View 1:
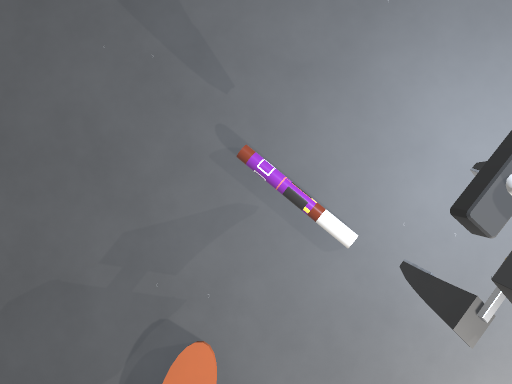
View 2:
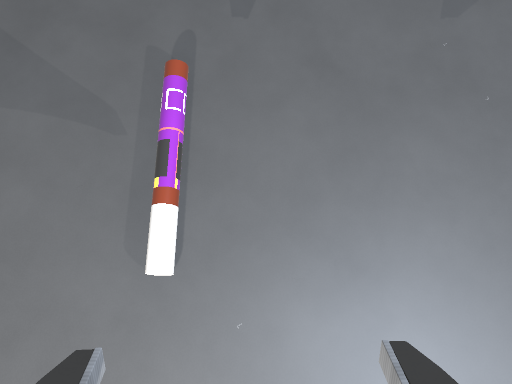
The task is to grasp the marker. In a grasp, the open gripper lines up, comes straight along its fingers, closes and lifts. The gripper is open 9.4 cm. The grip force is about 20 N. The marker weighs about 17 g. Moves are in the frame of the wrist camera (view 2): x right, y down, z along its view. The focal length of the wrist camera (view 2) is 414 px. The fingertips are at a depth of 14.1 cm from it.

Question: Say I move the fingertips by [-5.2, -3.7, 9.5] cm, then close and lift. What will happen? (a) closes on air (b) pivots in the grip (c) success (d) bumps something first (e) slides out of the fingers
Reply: a

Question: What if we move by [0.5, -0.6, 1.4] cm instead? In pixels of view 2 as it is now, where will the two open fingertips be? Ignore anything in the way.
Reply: [131, 326] and [381, 320]

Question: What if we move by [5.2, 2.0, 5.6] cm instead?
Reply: [256, 352] and [451, 347]

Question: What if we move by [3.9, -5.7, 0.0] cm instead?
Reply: [220, 189] and [493, 186]

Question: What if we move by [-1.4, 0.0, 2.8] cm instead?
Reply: [93, 330] and [324, 324]

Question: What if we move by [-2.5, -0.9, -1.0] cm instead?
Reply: [12, 343] and [309, 335]

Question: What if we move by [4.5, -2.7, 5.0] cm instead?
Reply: [242, 254] and [445, 250]
